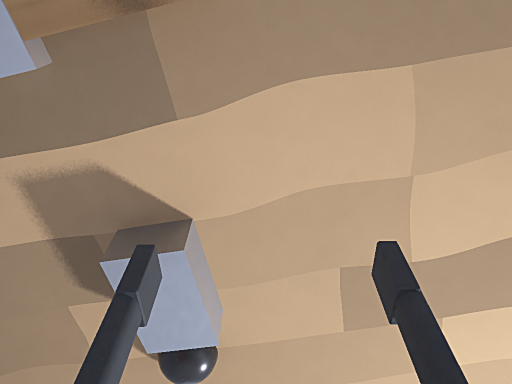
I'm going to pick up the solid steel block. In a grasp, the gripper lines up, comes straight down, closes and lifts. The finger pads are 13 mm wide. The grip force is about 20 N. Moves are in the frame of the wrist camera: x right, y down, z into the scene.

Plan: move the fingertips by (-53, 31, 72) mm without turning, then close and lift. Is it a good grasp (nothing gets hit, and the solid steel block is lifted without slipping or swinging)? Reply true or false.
true

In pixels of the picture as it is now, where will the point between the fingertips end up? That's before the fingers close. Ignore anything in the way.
(164, 292)

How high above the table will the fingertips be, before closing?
19 mm
